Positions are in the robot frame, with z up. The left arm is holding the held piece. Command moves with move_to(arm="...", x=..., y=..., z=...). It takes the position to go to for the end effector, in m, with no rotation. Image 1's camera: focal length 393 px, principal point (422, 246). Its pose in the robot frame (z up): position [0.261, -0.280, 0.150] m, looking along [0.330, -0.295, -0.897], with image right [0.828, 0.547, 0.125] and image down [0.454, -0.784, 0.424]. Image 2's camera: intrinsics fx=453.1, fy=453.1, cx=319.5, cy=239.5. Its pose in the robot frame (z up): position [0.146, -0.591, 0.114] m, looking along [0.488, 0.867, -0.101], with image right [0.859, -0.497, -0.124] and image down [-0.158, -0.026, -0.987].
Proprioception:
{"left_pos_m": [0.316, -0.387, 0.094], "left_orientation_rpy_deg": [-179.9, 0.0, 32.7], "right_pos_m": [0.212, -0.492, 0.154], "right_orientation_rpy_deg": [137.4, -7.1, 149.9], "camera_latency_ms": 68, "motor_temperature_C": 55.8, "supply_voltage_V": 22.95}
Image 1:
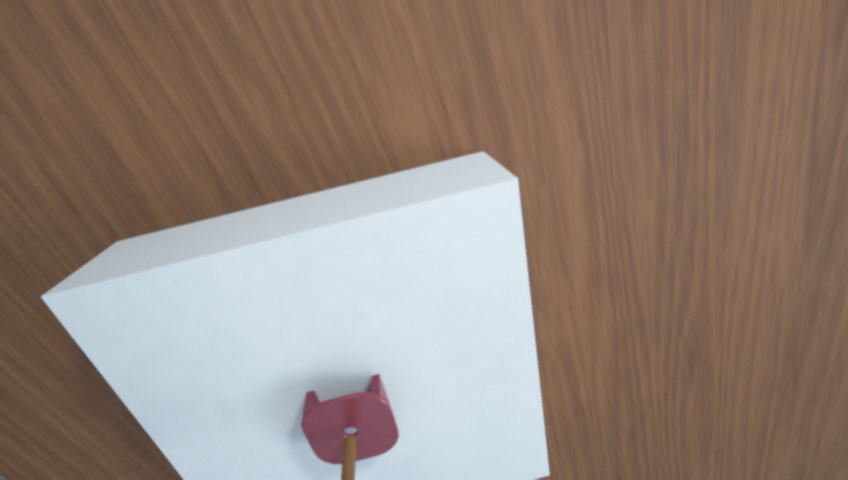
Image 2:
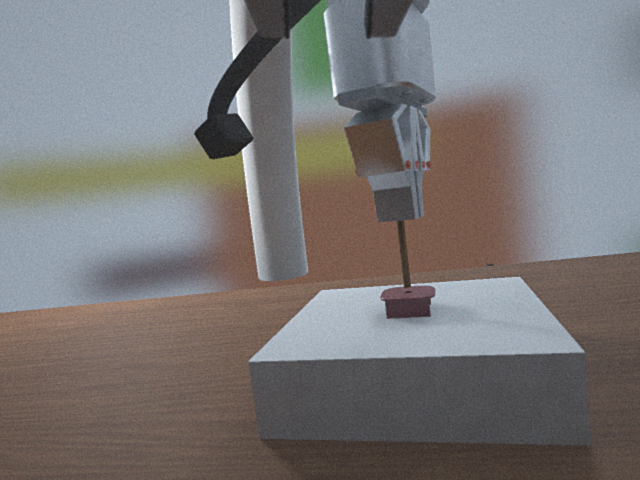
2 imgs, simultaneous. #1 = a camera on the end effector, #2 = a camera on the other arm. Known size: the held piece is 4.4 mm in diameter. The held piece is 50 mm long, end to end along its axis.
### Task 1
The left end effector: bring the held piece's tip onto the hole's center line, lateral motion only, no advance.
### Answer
move_to(arm="left", x=0.316, y=-0.387, z=0.094)
